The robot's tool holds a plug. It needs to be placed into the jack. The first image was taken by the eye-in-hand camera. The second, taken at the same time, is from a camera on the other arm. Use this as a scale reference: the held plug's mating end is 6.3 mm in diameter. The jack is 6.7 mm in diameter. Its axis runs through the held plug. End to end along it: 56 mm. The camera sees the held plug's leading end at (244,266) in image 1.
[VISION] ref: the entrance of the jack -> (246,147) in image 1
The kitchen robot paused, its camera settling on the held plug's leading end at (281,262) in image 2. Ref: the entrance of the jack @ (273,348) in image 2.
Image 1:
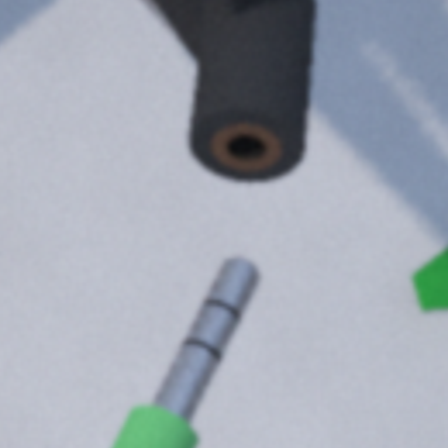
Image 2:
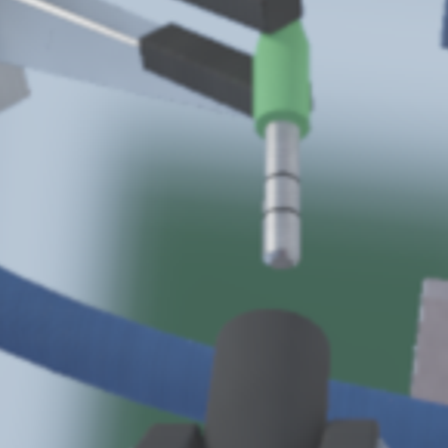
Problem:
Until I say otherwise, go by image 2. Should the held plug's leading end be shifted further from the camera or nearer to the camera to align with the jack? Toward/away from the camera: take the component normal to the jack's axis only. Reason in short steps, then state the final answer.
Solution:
Image 2: leading end at (281,262), jack at (273,348)
Image 1: leading end at (244,266), jack at (246,147)
Let g be the gap along the axis, d the offset away from image 2's camera, and s the offset to the right in image 2
s ≈ 0.2 mm
In image 2 it looks 15.4 mm out along the axis: 0.71 g - 0.7 d = 15.4
In image 1 it looks 1.5 mm across the axis (right is positive): 0.96 d + 0.27 s = 1.5
Solving: g = 23.2 mm, d = 1.5 mm
So: nearer

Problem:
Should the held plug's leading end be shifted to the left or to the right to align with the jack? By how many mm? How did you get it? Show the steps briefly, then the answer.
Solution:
Leading end at (281,262), jack at (273,348)
Gap along the axis ≈ 23.0 mm
Pushed straight in, it lands at (273,354)
Its miss has a component of 1.1 px to the right
Scale that way ≈ 6.05 px/mm
Offset = 1.1 / 6.05 = 0.2 mm
So: 0.2 mm left

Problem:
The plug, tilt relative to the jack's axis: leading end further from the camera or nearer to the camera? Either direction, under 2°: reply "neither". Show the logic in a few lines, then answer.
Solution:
Leading end at (281,262)
50 mm back along its center line: (283,45)
If it were straight, that would be at (295,102)
The difference has a component of 62.0 px nearer to the camera
At about 4.2 px/mm, that's 62.0 / 4.2 = 14.8 mm
Its tail end leans asin(14.8 / 50) = 17° that way, so its leading end points further from the camera
So: further

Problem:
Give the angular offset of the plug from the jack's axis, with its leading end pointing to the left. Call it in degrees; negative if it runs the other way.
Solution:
-4
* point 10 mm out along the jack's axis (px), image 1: (241,197)
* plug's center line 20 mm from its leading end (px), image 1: (192,371)
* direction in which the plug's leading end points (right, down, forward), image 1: [0.39, -0.80, 0.45]
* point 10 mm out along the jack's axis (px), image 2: (276,306)
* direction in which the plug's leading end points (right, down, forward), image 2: [0.03, 0.88, -0.47]
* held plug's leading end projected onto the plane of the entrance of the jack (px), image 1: (255,147)

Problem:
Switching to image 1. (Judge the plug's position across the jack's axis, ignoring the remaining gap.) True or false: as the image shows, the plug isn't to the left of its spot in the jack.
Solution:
True

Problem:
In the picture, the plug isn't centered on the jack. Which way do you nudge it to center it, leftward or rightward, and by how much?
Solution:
Leftward, 1.5 mm
